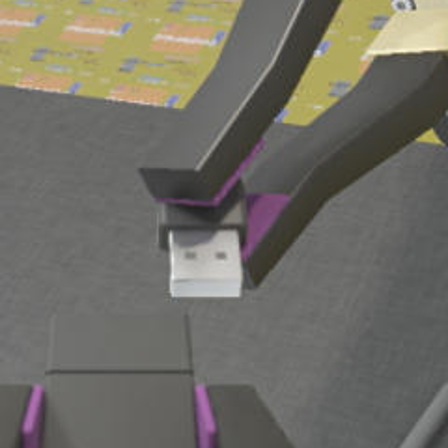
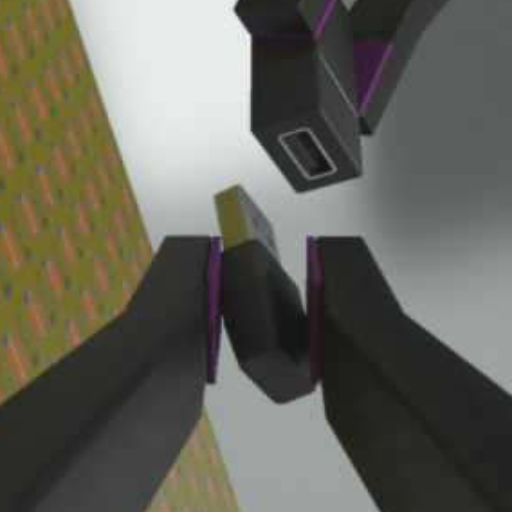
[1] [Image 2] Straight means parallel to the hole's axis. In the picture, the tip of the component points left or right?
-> left

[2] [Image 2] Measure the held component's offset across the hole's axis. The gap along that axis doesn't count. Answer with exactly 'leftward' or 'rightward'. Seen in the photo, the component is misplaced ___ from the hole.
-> leftward

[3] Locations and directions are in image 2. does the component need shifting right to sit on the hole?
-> yes

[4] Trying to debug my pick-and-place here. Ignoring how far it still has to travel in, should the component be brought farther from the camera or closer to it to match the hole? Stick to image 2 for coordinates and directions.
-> Farther

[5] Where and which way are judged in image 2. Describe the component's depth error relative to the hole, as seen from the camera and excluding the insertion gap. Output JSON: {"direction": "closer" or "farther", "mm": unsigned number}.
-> {"direction": "closer", "mm": 11.6}

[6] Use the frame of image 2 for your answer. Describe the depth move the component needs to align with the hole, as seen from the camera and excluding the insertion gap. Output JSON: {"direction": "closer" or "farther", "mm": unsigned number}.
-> {"direction": "farther", "mm": 11.6}

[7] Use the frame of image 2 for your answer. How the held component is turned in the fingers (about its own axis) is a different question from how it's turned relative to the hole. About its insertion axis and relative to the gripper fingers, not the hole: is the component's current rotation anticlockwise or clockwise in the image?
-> anticlockwise

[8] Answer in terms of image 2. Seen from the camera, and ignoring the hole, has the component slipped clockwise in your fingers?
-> No

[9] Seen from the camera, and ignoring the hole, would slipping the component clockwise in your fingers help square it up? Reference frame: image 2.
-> Yes

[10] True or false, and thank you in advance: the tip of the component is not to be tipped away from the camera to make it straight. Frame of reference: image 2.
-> True

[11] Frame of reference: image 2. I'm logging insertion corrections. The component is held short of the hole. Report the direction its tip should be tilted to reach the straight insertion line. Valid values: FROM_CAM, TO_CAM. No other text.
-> TO_CAM
